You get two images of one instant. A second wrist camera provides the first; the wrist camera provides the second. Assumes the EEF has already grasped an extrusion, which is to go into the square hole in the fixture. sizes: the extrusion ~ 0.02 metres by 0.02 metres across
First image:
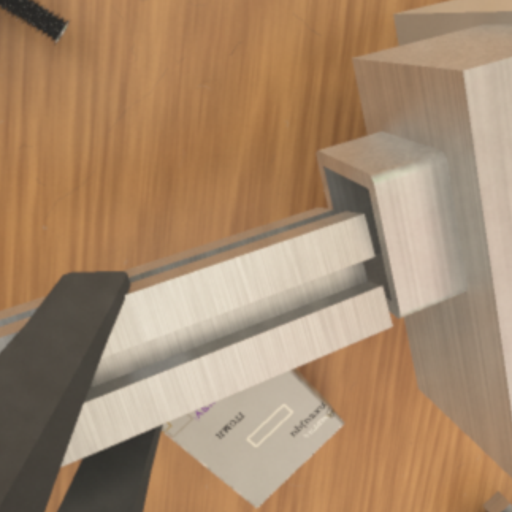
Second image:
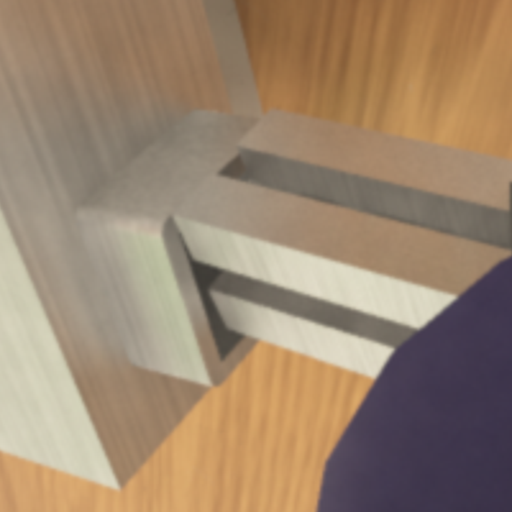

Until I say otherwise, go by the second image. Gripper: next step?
Tilt the extrusion's tail end 4° up in the image, pivoting on its tip. Roll it 9° clockwise, as seen from its tail end. Shift the extrusion 4.2 mm down in the image and 3.9 mm farther from the camera. Then slide it straight in.
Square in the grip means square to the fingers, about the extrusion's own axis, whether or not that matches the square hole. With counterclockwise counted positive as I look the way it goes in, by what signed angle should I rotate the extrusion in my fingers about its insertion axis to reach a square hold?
-25°
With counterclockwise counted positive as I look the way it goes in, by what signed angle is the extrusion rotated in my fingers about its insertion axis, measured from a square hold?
25°
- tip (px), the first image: (353, 263)
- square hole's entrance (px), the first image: (356, 231)
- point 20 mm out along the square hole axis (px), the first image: (248, 268)
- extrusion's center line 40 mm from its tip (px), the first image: (128, 347)
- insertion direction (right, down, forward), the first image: [0.89, -0.32, 0.34]
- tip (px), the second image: (248, 218)
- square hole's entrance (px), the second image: (247, 252)
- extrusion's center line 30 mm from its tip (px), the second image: (455, 276)
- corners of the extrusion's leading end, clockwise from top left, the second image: (270, 108), (313, 222), (227, 328), (172, 214)
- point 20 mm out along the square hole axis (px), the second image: (381, 279)
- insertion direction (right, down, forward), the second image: [-0.89, -0.15, 0.44]
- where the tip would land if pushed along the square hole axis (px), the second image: (236, 216)
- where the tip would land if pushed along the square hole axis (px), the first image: (362, 260)
